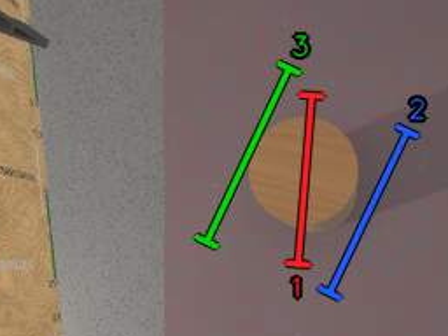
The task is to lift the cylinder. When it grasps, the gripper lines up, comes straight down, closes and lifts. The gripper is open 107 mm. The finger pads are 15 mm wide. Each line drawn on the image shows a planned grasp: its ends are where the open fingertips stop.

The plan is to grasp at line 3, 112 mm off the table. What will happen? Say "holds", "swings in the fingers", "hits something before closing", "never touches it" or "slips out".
never touches it
